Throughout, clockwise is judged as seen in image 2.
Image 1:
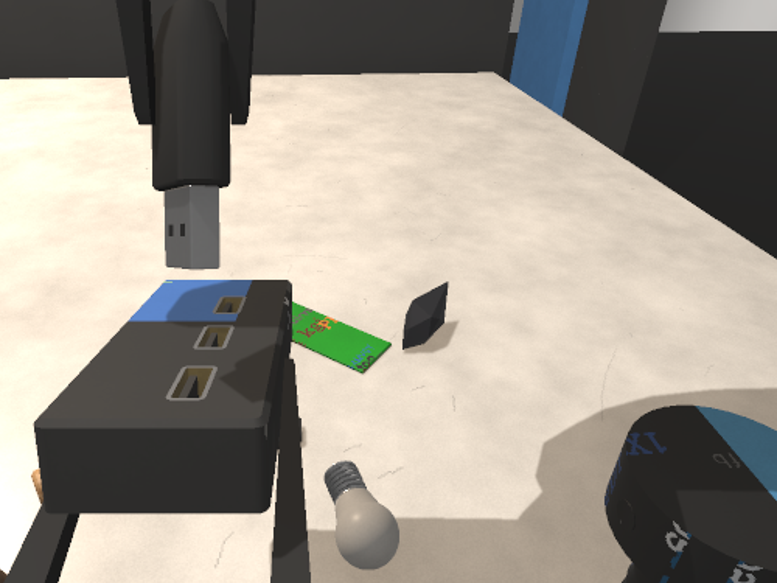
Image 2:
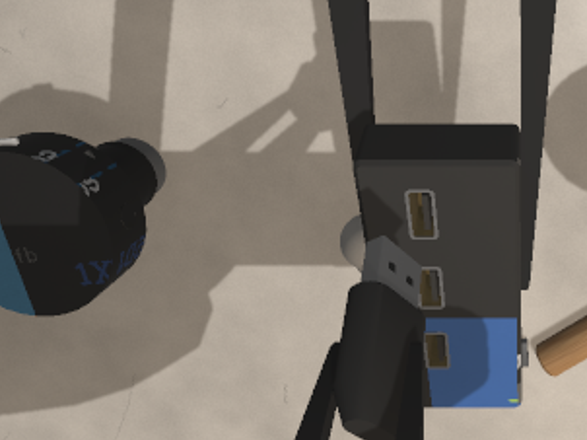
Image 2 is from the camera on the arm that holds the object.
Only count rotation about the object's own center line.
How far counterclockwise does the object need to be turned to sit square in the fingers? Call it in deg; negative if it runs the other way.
-32
